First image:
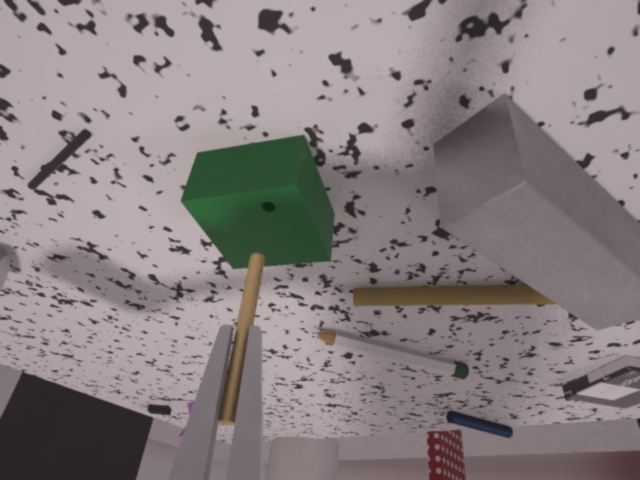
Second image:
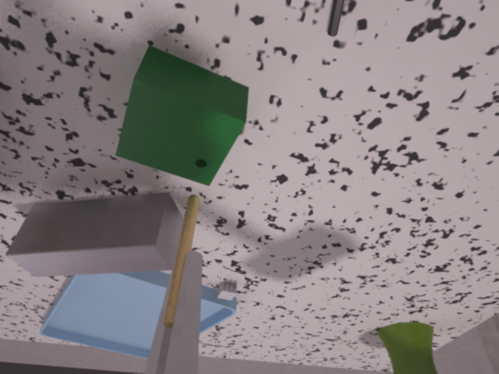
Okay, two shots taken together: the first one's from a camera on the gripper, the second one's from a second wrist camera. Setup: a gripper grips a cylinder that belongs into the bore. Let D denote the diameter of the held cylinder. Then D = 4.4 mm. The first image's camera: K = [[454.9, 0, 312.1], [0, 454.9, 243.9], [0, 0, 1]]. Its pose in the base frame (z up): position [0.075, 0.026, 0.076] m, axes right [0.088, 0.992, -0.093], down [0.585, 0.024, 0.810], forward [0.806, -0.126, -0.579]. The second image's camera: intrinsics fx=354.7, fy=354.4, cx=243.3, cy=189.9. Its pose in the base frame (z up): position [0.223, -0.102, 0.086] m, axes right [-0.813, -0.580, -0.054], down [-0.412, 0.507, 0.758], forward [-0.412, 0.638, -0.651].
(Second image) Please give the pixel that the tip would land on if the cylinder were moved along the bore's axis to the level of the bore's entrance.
(200, 162)
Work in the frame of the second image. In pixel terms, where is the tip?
(194, 195)
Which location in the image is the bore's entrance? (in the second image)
(201, 163)
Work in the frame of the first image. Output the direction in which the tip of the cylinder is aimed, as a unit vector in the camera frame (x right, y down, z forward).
[0.08, -0.81, 0.59]
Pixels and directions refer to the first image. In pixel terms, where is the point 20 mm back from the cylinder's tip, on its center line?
(246, 315)
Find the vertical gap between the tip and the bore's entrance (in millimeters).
17
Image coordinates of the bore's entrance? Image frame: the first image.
(268, 206)
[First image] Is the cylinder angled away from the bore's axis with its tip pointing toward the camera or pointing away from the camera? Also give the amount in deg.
1° away
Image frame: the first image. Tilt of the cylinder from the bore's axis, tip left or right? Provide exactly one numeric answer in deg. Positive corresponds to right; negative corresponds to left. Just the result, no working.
0
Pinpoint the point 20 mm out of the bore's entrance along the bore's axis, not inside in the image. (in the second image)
(193, 201)
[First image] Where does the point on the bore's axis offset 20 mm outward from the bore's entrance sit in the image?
(258, 260)
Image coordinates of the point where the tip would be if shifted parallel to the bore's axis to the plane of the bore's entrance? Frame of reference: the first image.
(267, 207)
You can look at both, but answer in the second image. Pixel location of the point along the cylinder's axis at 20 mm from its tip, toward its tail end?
(186, 241)
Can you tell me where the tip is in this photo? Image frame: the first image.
(258, 253)
